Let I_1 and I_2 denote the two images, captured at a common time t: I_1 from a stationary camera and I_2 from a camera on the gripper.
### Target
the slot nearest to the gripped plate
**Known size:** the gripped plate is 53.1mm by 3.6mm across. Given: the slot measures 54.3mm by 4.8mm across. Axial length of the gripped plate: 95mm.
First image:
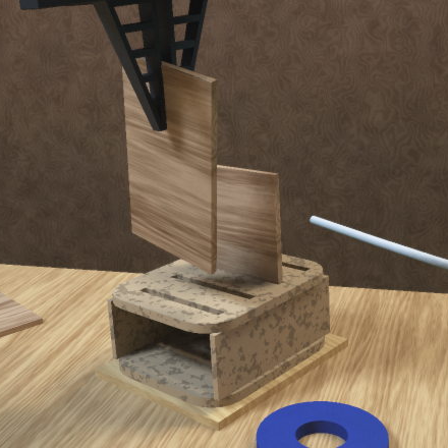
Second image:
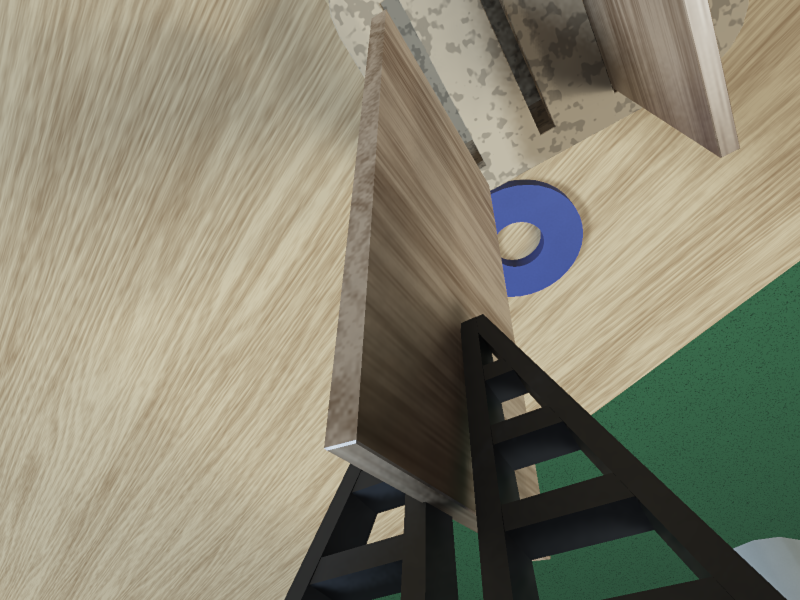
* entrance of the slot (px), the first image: (180, 300)
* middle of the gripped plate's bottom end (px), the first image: (172, 251)
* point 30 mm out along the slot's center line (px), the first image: (175, 242)
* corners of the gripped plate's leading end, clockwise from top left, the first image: (132, 233), (137, 230), (216, 271), (211, 274)
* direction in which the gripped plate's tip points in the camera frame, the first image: [0.00, 0.86, 0.51]
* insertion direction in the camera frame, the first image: [0.06, 0.96, 0.27]
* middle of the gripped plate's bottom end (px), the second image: (438, 113)
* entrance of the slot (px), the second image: (437, 91)
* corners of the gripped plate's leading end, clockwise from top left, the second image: (371, 18), (385, 8), (489, 185), (477, 190)
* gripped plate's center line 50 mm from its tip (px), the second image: (449, 261)
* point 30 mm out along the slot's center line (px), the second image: (446, 121)
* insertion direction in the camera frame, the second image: [-0.01, -0.58, 0.81]
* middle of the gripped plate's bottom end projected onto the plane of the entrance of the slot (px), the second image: (432, 89)
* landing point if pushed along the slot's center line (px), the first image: (176, 300)
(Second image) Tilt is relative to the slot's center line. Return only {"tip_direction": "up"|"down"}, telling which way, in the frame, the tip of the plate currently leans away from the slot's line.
{"tip_direction": "up"}
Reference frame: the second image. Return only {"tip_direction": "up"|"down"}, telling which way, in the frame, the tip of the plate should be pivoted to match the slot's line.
{"tip_direction": "down"}
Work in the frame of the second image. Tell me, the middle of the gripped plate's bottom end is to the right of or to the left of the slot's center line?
left
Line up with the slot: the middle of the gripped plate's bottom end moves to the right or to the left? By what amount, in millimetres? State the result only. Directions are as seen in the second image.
right, 1.6 mm
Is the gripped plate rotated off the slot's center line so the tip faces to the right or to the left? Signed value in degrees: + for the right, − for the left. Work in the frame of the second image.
+0.9
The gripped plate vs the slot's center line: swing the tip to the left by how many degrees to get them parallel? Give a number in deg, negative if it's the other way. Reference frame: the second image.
+0.9
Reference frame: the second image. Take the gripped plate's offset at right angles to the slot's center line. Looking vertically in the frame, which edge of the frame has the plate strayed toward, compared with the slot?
The top edge
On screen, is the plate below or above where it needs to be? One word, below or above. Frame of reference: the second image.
above
